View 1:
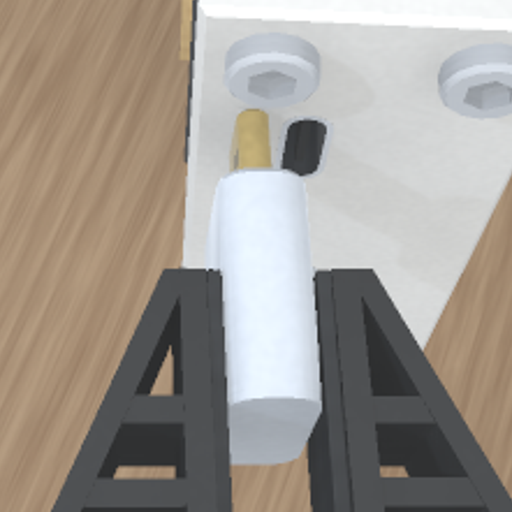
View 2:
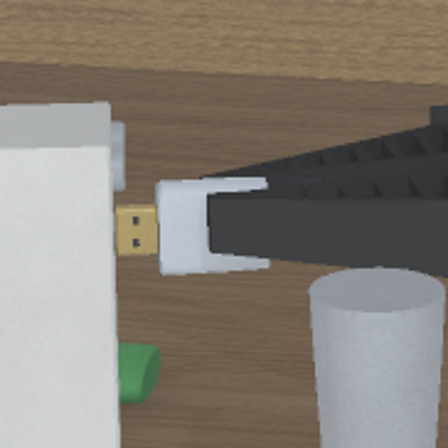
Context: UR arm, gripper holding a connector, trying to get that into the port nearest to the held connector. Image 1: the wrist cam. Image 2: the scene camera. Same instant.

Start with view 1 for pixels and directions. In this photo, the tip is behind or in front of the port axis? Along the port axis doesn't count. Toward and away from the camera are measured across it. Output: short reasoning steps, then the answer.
View 1: tip at [247, 135], port at [303, 148]
View 2: tip at [114, 230], port at [113, 234]
Let g be the gap along the axis, d the offset away from view 1's camera, and s the offset to the right in view 1
s ≈ -4.4 mm
In view 1 it looks -1.0 mm out along the axis: 0.86 g + 0.51 d + 0.01 s = -1.0
In view 2 it looks -0.5 mm across the axis (down is positive): 0.92 d - 0.38 s = -0.5
Solving: g = 0.3 mm, d = -2.4 mm
Final answer: In front
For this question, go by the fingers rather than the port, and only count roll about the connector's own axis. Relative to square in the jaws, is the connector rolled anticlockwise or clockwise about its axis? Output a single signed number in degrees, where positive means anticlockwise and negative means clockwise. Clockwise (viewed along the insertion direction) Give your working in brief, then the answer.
Across its tip, its midline runs from [232, 135] to [263, 135]
Square in the fingers, that would run from [232, 135] to [263, 135]
So it's rolled about 0°
Final answer: 0
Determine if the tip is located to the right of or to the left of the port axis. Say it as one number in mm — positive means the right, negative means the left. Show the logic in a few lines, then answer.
Tip at [247, 135], port at [303, 148]
Gap along the axis ≈ 0.2 mm
Pushed straight in, it lands at [248, 132]
Its miss has a component of 55.6 px to the left
Scale that way ≈ 12.64 px/mm
Offset = 55.6 / 12.64 = 4.4 mm
Final answer: -4.4
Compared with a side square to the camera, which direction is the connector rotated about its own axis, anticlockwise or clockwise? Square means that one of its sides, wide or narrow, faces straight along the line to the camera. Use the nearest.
Clockwise
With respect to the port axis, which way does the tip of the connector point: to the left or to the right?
Left
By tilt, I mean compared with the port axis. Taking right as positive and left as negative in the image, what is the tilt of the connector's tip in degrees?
-4°
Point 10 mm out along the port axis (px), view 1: [302, 260]
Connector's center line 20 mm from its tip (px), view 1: [261, 371]
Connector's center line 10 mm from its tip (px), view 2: [176, 227]
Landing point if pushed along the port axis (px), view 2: [113, 231]
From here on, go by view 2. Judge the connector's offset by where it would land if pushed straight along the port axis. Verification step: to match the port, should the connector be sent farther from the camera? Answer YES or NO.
YES
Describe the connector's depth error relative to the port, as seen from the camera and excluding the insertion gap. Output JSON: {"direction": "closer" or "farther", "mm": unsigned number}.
{"direction": "closer", "mm": 5.0}
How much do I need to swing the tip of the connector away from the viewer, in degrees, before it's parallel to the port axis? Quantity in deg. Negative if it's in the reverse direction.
4
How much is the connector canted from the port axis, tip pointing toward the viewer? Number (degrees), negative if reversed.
4
